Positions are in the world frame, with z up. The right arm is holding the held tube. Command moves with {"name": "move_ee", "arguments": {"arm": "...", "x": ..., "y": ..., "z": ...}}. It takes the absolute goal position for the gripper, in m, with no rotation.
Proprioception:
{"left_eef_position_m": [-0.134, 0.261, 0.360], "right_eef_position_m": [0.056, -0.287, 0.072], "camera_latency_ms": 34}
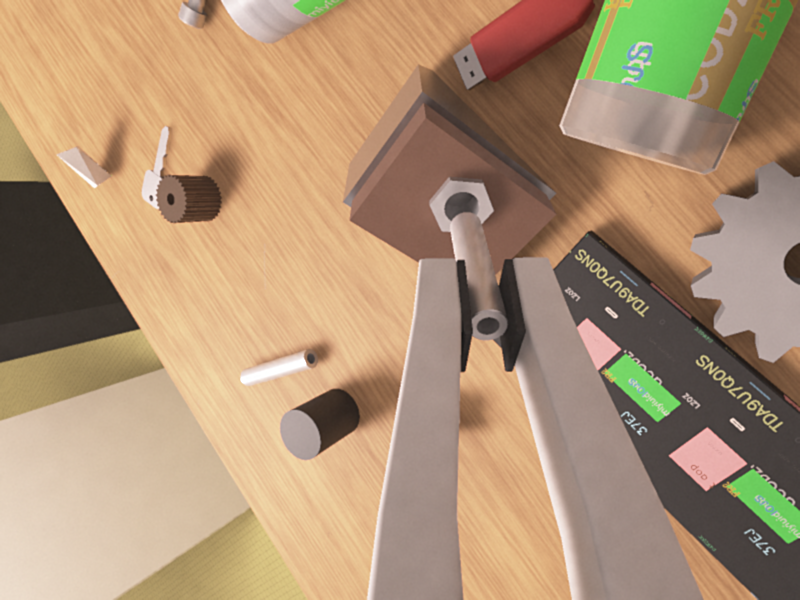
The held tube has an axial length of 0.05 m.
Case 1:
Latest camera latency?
34 ms
